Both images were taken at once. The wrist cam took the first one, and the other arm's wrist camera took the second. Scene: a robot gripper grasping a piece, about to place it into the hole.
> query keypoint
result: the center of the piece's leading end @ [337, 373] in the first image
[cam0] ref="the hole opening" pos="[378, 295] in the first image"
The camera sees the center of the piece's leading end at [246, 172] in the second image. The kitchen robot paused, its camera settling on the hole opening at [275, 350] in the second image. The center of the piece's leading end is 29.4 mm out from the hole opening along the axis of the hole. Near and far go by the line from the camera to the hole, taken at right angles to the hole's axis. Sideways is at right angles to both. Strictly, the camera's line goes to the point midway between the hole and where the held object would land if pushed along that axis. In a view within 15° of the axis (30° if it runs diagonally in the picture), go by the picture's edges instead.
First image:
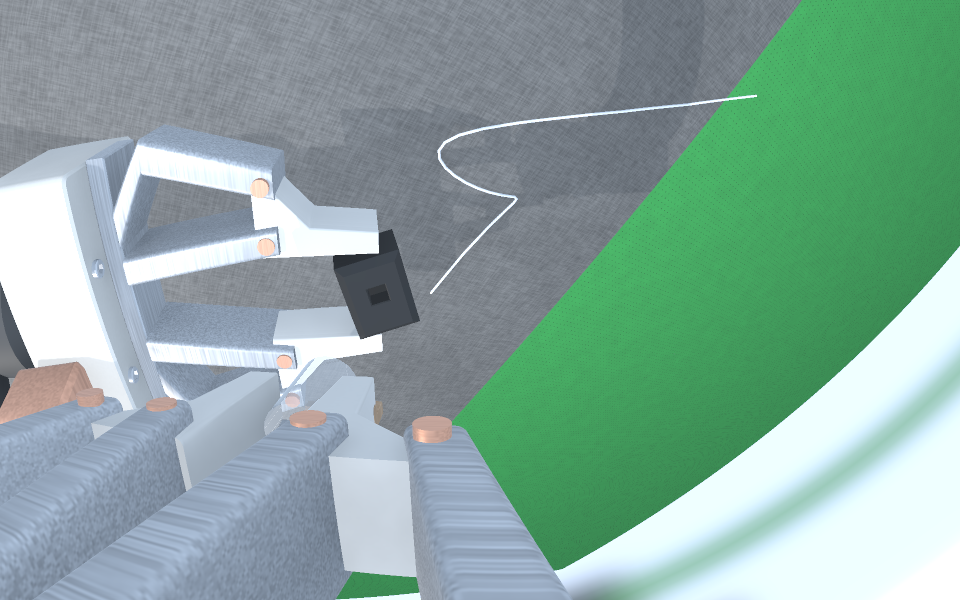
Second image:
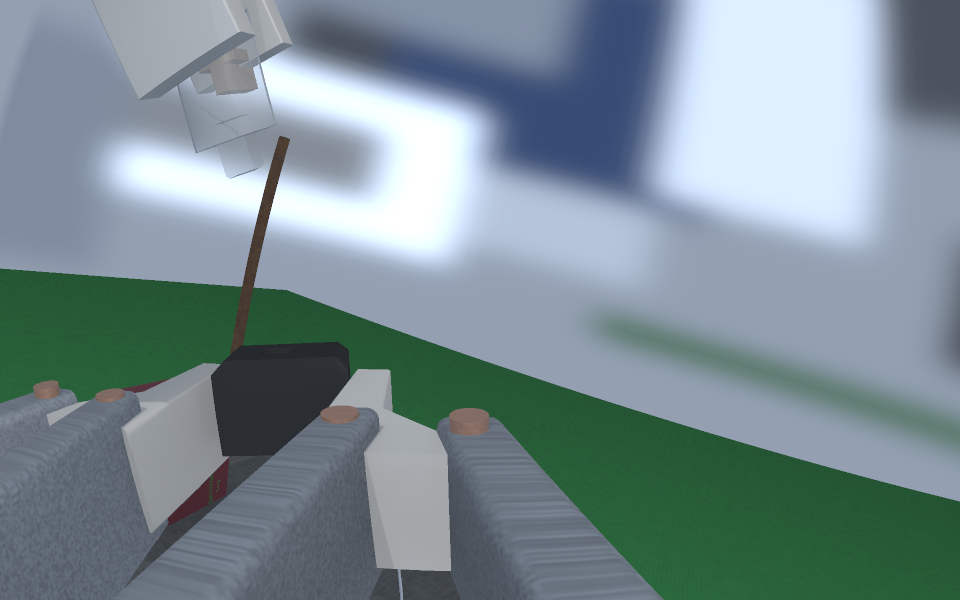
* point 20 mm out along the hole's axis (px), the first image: [388, 338]
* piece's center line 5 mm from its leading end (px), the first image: [330, 384]
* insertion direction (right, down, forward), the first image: [-0.28, -0.49, 0.82]
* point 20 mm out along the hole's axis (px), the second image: [270, 236]
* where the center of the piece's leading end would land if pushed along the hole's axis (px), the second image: [253, 366]
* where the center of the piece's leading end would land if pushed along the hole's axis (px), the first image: [333, 303]

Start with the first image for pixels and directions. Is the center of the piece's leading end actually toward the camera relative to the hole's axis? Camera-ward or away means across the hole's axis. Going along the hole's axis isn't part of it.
no

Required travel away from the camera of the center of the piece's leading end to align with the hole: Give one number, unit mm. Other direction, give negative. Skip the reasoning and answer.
-0.6

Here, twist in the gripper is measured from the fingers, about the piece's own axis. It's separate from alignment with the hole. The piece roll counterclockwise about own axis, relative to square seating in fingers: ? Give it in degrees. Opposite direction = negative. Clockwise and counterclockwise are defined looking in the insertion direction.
0

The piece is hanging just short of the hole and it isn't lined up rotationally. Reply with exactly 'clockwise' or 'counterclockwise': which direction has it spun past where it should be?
clockwise

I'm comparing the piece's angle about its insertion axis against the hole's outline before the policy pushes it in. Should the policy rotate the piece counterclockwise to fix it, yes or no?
Yes.

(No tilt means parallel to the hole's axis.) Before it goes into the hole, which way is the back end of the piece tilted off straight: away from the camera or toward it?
The back end is tilted 13° toward the camera.

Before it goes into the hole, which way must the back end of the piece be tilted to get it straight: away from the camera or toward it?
The back end must be tilted 13° away from the camera.

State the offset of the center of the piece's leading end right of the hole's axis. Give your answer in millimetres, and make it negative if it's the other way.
-12.1
